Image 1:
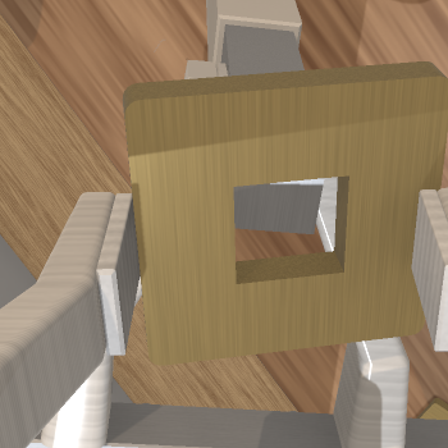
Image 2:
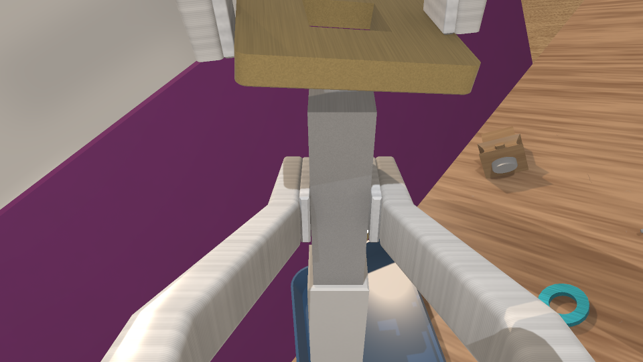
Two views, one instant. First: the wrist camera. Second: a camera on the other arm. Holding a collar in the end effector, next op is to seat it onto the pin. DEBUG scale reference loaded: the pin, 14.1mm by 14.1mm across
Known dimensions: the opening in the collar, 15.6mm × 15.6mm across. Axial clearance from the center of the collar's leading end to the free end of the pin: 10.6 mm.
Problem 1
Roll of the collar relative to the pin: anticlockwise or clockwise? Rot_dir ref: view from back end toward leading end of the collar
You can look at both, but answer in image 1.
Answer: Anticlockwise

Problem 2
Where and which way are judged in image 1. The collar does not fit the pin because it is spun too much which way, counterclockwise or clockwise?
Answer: counterclockwise

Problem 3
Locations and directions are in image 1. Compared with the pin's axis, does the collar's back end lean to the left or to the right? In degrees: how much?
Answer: Right, 7 deg

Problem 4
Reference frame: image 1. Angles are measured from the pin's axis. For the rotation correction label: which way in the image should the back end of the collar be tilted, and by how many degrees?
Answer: Left, 7°

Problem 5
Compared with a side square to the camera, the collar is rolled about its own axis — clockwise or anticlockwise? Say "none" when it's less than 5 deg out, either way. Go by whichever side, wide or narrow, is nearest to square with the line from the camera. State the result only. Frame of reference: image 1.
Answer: Clockwise

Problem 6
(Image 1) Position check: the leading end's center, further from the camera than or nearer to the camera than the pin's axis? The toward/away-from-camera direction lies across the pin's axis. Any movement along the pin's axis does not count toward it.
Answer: Nearer

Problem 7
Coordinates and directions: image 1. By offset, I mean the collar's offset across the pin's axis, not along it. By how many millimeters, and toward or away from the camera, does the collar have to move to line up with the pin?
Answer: 3 mm away from the camera.

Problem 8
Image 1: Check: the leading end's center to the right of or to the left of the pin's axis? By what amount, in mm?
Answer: Right, 1 mm

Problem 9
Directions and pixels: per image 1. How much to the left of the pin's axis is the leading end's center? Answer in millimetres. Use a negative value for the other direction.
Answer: -1
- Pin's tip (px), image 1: (276, 192)
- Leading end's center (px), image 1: (282, 210)
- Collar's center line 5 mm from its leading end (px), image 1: (290, 228)
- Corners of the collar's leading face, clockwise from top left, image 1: (120, 83), (439, 59), (411, 311), (146, 343)
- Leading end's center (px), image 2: (340, 41)
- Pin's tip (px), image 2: (341, 95)
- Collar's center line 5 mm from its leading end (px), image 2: (344, 17)
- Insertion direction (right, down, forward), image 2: [0.00, 0.77, 0.64]
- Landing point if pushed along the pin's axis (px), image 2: (339, 88)
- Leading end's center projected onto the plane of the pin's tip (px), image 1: (277, 175)
